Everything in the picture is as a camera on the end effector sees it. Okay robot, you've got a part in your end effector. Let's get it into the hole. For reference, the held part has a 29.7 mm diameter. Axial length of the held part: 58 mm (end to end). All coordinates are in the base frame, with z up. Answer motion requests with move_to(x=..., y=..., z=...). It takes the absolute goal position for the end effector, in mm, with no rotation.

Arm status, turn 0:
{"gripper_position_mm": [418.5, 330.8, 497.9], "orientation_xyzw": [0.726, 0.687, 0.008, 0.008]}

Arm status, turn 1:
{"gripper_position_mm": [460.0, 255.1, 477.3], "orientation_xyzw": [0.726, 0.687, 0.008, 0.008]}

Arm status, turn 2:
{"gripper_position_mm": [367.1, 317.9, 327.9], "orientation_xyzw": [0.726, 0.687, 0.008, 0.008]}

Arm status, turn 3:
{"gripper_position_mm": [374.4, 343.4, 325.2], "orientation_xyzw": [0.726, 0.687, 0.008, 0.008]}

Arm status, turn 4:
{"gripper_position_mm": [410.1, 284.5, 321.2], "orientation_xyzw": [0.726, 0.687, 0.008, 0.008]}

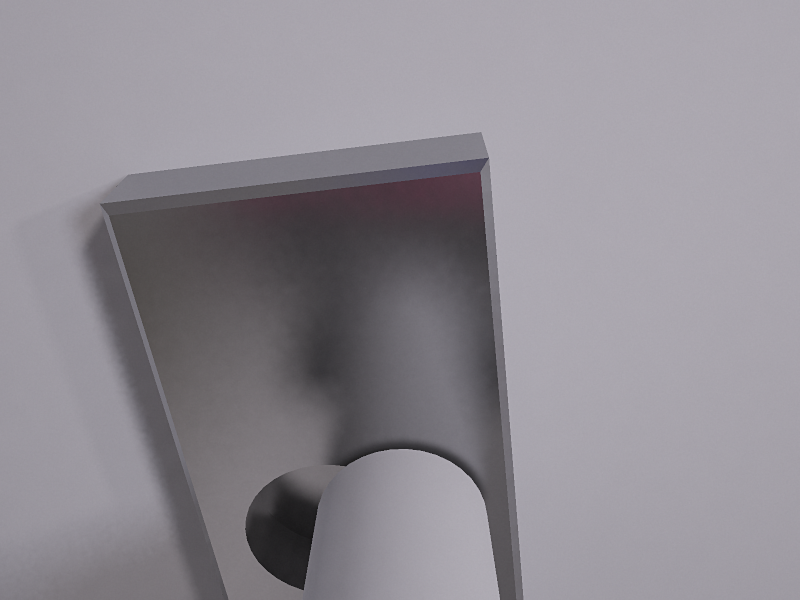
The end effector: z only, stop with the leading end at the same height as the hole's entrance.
move_to(x=410.1, y=284.5, z=318.5)
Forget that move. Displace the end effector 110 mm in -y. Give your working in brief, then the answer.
Now at [410.1, 284.5, 321.2]
Move by [0.0, -110.0, 0.0]
x: 410.1 + 0.0 = 410.1
y: 284.5 - 110.0 = 174.5
z: 321.2 + 0.0 = 321.2
=> move_to(x=410.1, y=174.5, z=321.2)
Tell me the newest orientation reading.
[0.726, 0.687, 0.008, 0.008]
